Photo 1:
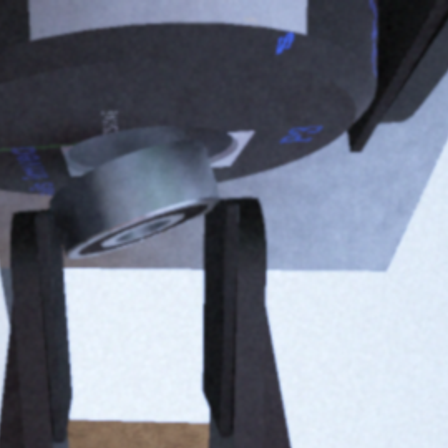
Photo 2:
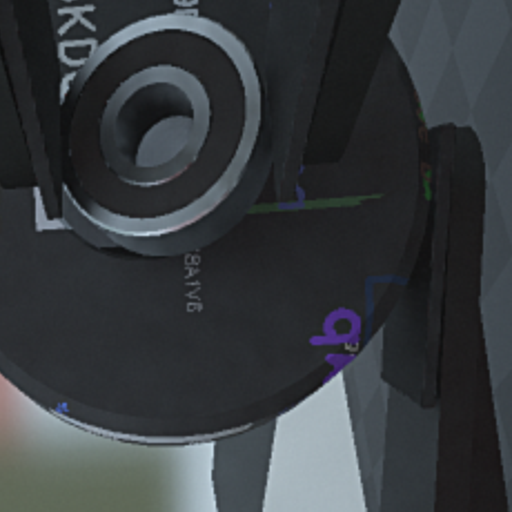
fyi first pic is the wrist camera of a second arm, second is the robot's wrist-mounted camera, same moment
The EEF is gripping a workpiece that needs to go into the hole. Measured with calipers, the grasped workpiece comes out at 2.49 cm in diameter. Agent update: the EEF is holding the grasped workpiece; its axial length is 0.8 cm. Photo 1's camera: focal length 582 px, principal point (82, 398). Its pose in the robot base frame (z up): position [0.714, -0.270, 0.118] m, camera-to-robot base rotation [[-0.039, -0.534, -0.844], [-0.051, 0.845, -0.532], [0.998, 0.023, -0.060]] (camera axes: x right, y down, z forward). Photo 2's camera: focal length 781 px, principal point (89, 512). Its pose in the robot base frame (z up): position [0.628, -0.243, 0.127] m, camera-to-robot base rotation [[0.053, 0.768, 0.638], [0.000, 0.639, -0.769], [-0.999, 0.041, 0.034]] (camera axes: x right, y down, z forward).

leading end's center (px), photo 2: (173, 155)
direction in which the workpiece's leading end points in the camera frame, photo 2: [0.37, -0.01, 0.93]
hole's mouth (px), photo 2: (142, 157)
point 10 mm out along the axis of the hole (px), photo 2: (139, 118)
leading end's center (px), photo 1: (125, 177)
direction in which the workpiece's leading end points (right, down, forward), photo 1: [-0.32, -0.94, -0.10]
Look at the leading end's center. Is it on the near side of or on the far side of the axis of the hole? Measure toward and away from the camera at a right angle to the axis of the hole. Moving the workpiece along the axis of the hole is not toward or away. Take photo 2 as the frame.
near side
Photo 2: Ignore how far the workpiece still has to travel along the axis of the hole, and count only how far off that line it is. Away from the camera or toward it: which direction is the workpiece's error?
Toward the camera.
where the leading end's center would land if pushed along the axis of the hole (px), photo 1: (124, 153)
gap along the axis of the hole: 3.6 mm
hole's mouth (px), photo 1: (149, 154)
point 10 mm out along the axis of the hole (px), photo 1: (151, 221)
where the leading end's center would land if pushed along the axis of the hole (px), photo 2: (172, 167)
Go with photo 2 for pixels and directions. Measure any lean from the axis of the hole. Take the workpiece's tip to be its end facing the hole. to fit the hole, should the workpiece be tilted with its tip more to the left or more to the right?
left
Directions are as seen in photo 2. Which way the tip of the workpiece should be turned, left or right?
It should be turned to the left.
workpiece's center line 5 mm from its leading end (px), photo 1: (135, 209)
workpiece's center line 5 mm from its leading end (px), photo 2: (161, 137)
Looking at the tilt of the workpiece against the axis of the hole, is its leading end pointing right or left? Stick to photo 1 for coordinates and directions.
left
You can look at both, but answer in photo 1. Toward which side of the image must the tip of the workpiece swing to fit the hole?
Right
